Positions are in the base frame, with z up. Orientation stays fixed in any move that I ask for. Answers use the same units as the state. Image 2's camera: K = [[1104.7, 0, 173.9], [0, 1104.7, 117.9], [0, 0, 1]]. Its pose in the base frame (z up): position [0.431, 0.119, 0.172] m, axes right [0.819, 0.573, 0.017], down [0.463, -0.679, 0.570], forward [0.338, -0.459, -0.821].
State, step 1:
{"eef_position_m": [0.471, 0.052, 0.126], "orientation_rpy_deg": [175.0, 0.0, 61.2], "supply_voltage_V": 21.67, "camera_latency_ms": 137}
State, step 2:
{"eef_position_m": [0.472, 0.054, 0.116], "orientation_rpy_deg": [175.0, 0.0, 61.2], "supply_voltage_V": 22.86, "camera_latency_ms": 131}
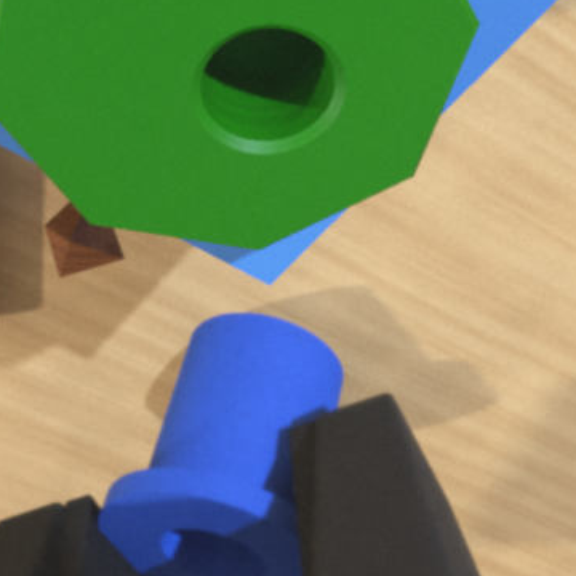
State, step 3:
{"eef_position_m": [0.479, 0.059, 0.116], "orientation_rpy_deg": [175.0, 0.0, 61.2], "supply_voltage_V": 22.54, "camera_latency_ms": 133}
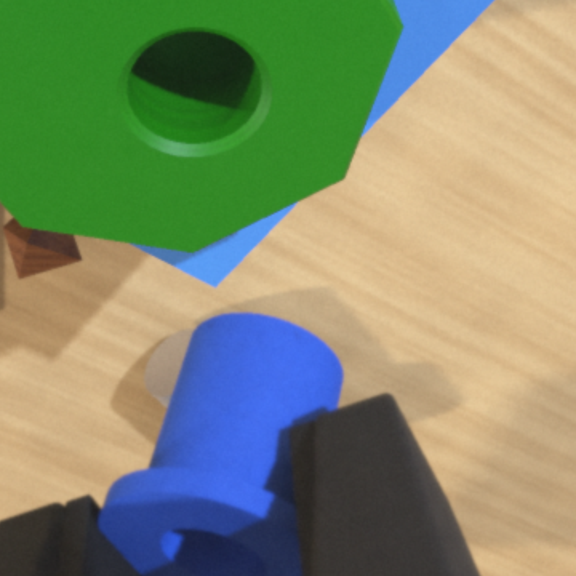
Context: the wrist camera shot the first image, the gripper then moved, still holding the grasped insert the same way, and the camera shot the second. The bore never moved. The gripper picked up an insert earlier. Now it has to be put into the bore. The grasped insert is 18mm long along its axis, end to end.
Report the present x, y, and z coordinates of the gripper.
[0.479, 0.059, 0.116]

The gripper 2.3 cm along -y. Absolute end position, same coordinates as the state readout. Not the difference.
[0.479, 0.036, 0.116]
